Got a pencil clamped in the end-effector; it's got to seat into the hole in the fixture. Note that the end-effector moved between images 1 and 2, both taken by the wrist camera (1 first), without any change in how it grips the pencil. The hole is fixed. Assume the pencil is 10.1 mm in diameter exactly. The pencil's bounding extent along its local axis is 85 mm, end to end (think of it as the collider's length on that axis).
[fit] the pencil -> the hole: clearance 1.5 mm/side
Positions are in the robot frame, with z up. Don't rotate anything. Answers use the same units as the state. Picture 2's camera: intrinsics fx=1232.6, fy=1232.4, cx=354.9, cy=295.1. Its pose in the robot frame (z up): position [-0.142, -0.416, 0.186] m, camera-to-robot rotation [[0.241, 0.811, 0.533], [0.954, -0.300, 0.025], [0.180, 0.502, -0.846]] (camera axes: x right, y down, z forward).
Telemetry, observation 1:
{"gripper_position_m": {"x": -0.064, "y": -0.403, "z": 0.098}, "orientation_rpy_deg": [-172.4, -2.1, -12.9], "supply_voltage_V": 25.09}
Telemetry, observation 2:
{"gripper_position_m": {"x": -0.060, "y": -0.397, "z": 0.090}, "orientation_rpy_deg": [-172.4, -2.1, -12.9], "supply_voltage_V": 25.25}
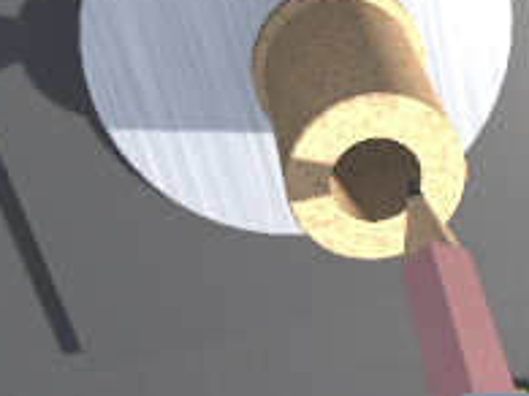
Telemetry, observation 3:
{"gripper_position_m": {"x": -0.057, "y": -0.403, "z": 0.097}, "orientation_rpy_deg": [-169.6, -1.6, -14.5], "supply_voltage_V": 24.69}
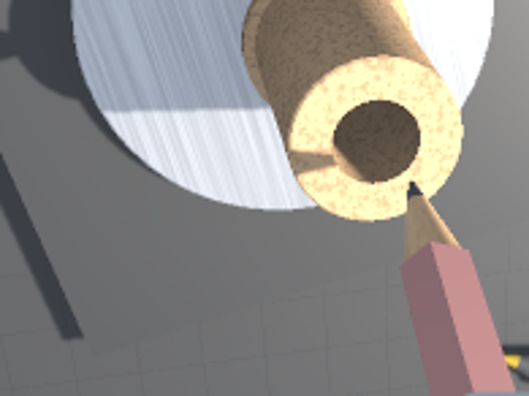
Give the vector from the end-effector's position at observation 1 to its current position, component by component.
{"x": 0.007, "y": 0.000, "z": -0.001}
